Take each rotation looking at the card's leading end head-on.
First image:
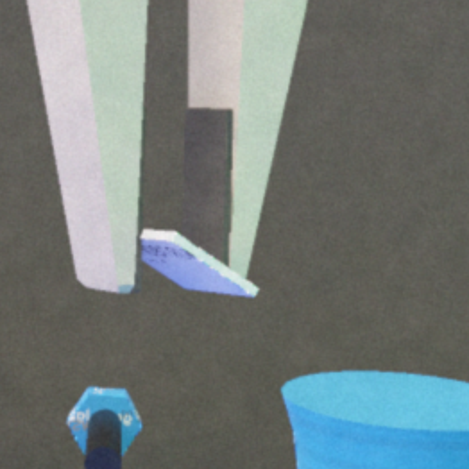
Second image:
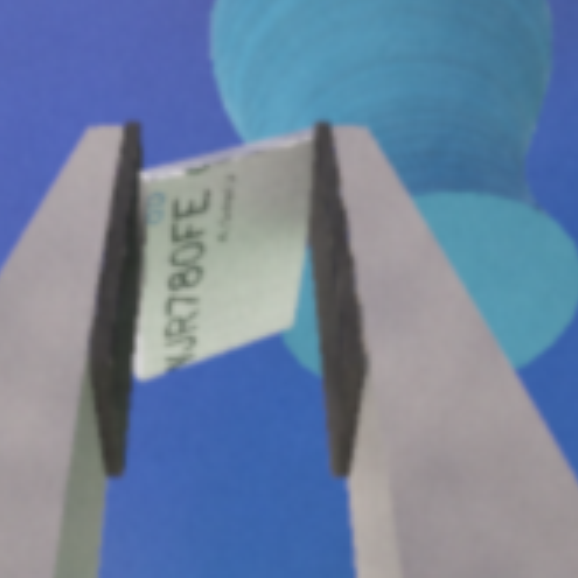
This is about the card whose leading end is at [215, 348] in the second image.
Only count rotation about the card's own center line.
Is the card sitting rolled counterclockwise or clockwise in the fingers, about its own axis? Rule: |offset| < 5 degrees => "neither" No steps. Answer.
Clockwise
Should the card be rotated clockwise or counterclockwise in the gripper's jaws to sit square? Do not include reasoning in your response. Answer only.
Counterclockwise
